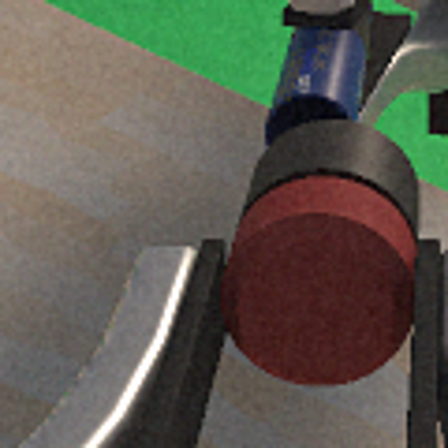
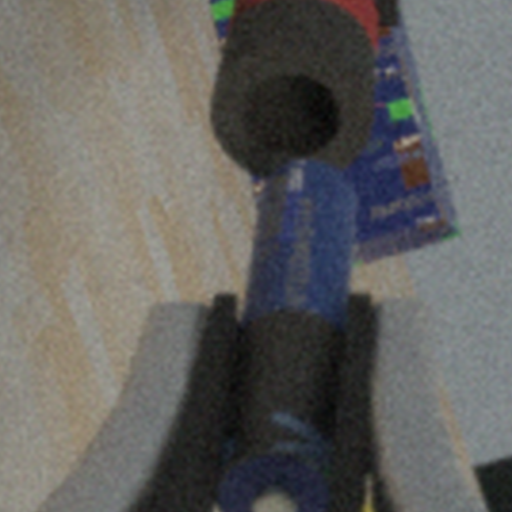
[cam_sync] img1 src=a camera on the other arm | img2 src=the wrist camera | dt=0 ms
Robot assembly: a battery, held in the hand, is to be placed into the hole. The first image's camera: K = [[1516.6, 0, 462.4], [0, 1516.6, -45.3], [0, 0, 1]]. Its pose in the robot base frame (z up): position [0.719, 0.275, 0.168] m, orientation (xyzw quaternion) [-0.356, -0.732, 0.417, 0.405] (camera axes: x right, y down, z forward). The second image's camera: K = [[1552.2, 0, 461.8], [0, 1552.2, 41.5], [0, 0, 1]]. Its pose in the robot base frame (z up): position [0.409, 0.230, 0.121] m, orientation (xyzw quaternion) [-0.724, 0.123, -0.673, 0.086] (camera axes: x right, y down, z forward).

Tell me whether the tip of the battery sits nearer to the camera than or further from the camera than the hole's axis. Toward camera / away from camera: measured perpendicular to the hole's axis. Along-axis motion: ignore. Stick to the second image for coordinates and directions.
further
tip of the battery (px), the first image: (309, 136)
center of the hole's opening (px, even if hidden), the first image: (335, 197)
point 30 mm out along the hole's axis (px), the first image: (352, 93)
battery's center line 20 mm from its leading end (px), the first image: (323, 72)
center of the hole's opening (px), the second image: (291, 116)
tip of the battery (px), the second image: (308, 198)
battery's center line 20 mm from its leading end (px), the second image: (295, 316)
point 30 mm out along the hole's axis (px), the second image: (269, 278)
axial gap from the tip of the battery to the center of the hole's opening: 11.1 mm
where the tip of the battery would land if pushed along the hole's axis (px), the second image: (314, 143)
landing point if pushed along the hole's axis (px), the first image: (299, 177)
